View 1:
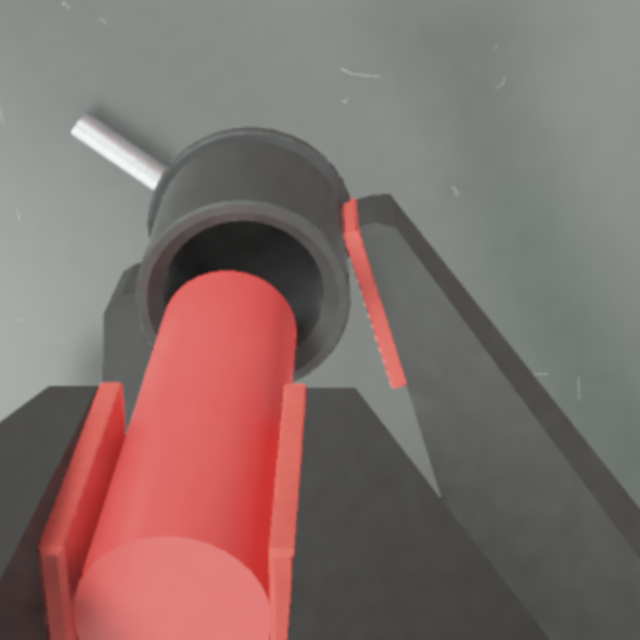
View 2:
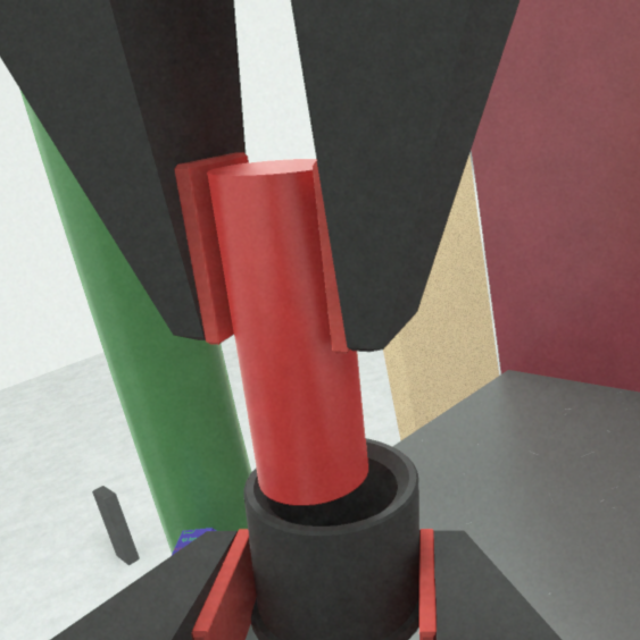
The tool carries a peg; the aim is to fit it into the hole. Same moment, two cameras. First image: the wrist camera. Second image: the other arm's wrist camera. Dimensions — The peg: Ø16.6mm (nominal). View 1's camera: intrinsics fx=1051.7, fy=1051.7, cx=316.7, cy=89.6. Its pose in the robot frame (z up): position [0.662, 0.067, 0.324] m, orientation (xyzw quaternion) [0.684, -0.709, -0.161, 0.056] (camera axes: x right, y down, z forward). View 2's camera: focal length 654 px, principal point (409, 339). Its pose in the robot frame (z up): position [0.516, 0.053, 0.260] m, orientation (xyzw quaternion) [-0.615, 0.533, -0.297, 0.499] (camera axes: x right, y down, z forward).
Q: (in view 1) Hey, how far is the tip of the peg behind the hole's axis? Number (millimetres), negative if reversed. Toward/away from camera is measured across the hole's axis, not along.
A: 3.0

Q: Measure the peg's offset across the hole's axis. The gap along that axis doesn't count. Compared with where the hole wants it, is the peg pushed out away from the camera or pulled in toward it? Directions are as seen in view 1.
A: Pushed out

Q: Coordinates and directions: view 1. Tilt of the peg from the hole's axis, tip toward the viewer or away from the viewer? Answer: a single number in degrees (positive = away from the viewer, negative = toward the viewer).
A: -1.1

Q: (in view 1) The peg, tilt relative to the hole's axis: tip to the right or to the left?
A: right
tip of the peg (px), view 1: (229, 331)
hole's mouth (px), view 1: (243, 301)
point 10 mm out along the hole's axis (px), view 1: (238, 342)
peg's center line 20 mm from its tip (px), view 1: (209, 429)
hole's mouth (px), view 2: (332, 478)
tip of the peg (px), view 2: (314, 472)
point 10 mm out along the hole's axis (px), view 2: (328, 421)
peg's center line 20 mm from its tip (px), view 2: (298, 351)
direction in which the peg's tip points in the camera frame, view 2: [0.06, 0.93, 0.36]
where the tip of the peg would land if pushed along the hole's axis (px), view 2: (315, 486)
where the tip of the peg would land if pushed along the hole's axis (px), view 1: (230, 321)

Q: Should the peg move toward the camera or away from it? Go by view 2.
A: away

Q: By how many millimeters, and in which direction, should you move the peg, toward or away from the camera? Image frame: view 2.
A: 1.7 mm away from the camera
